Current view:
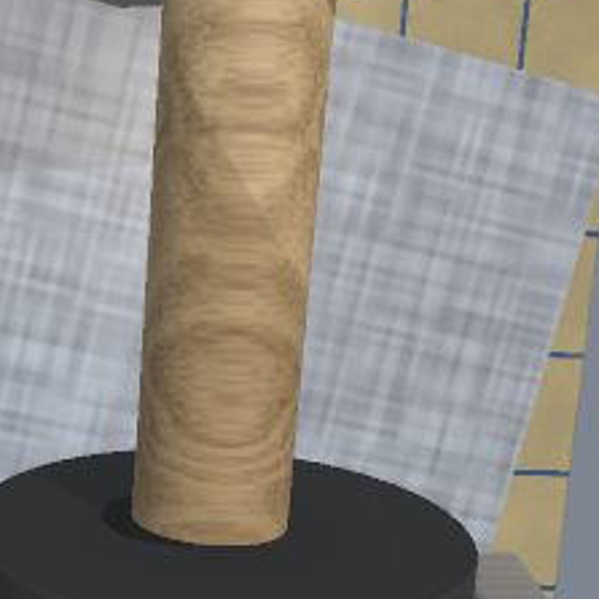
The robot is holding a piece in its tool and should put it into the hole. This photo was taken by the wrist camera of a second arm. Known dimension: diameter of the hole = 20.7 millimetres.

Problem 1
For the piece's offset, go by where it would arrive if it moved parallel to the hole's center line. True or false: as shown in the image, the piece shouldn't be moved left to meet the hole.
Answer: False
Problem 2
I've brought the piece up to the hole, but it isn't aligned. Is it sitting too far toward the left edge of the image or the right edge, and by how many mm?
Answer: The right edge, 4 mm
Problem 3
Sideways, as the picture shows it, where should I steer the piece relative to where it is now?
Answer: Further left
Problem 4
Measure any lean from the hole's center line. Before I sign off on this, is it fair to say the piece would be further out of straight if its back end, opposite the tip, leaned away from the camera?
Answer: Yes
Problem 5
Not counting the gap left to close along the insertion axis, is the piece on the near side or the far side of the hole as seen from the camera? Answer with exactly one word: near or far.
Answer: near
